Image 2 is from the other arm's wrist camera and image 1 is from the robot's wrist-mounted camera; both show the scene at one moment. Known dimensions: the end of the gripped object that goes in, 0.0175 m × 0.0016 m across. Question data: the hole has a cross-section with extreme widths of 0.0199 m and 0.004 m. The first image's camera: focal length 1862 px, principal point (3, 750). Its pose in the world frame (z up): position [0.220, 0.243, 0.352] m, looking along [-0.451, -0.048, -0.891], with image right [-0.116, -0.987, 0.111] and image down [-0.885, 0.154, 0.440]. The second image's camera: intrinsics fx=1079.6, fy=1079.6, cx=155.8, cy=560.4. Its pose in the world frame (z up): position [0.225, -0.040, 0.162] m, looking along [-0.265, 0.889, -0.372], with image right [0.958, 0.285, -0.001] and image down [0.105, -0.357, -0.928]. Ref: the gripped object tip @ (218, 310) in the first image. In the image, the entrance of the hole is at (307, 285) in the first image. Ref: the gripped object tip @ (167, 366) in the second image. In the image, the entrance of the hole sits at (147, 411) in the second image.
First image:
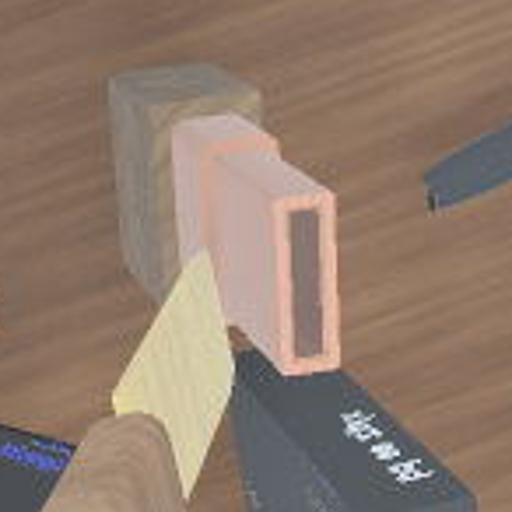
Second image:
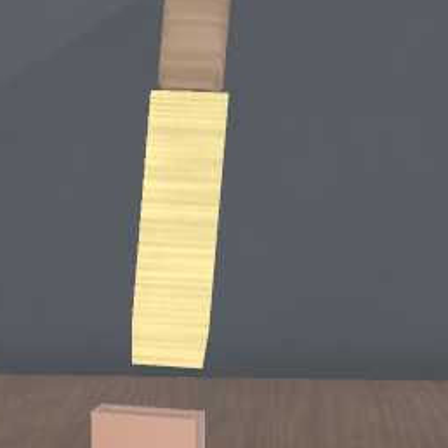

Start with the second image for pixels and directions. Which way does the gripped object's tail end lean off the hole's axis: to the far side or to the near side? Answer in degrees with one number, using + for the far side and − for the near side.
19

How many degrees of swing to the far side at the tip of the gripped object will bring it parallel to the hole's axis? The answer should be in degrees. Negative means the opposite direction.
19

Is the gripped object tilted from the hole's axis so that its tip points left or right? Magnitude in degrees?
left, 5 deg

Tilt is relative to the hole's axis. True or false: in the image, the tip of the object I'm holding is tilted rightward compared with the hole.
False

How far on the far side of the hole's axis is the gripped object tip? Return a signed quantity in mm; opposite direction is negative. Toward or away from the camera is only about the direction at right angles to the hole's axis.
13

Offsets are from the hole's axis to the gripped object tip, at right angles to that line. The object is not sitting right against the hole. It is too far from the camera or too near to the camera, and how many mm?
Too far from the camera, by 13 mm.

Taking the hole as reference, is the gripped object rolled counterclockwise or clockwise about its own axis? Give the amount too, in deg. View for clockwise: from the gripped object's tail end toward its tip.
counterclockwise, 9 deg
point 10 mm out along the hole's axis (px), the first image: (327, 302)
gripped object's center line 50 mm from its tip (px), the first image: (157, 437)
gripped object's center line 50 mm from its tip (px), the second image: (185, 143)
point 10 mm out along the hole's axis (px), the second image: (147, 366)
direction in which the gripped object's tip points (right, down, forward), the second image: [-0.08, 1.00, 0.04]
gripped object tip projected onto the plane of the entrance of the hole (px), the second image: (167, 397)
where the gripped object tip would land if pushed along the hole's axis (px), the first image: (206, 297)

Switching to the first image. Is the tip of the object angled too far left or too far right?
Too far right

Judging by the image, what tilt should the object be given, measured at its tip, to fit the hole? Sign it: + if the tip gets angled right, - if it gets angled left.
-20°
